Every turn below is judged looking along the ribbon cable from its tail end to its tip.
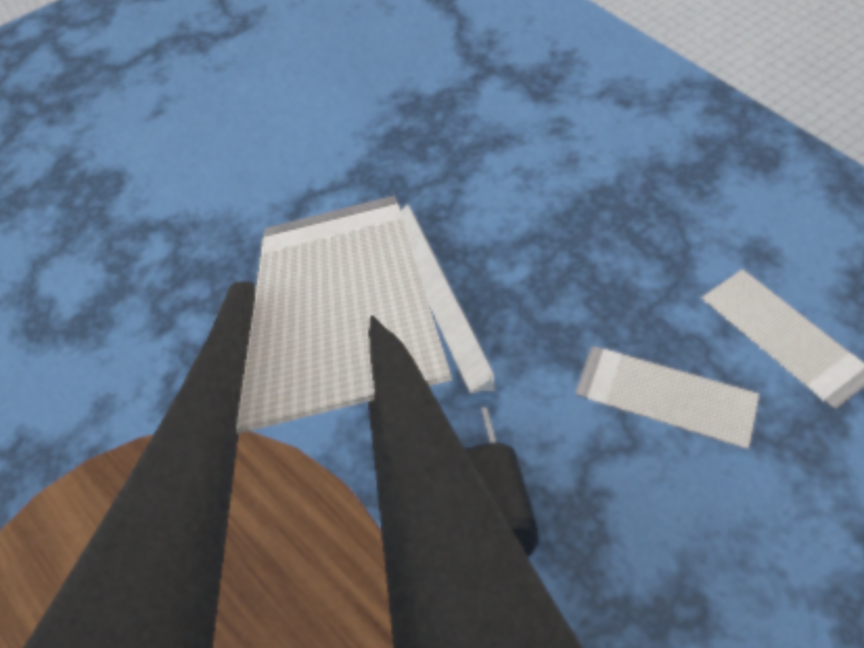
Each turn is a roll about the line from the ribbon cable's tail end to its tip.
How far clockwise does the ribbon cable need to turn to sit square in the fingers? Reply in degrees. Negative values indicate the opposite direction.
+14.9
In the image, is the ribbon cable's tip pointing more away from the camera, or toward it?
Away
